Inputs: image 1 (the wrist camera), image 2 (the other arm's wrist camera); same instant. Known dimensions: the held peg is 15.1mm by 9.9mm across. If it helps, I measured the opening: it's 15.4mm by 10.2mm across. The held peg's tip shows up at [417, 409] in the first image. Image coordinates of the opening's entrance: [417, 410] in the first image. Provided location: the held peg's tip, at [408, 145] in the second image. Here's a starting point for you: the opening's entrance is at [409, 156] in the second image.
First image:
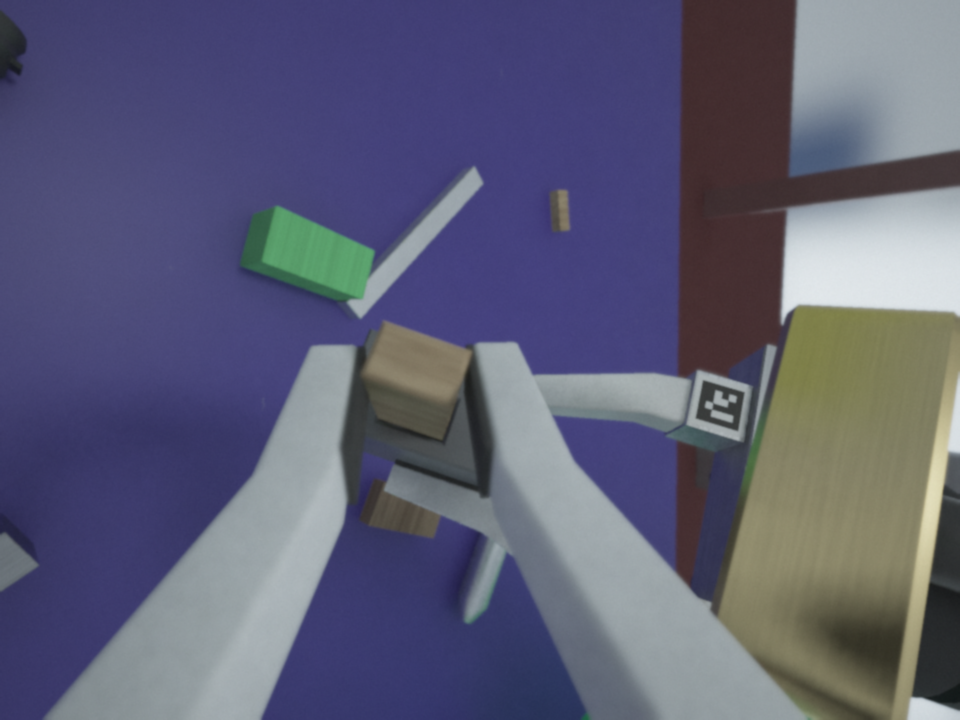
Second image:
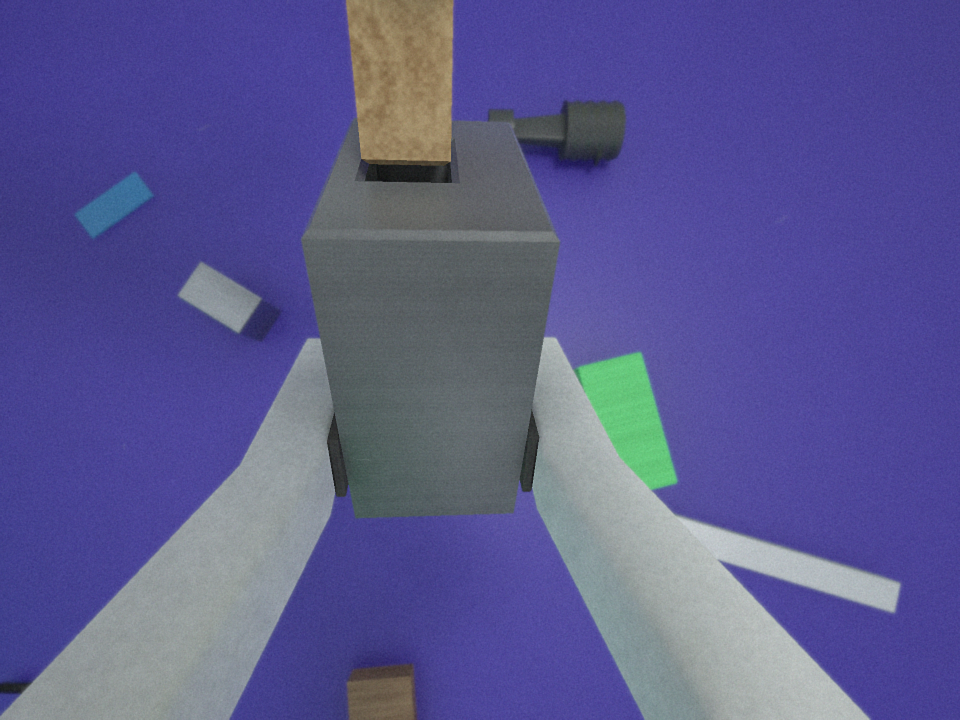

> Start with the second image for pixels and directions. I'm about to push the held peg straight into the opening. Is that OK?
Yes. It's lined up and straight, so guide it straight in.

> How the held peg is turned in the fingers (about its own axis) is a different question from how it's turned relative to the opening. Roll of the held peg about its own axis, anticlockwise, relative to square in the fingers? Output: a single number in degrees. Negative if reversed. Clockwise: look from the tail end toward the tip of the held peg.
-21.2

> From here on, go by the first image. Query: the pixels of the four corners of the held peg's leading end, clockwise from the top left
[396, 382], [451, 402], [439, 436], [382, 416]

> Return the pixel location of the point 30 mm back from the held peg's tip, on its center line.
[417, 374]

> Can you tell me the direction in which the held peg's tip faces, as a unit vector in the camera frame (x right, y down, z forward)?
[-0.10, 0.27, 0.96]

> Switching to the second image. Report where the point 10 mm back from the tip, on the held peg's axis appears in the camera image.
[405, 51]

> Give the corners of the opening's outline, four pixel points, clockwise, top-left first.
[374, 136], [448, 139], [452, 180], [362, 178]

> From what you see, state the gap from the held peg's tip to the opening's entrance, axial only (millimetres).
1 mm

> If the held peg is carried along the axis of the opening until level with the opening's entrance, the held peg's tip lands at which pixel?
[409, 156]

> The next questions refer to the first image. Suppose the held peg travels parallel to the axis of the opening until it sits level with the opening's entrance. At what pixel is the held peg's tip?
[417, 410]
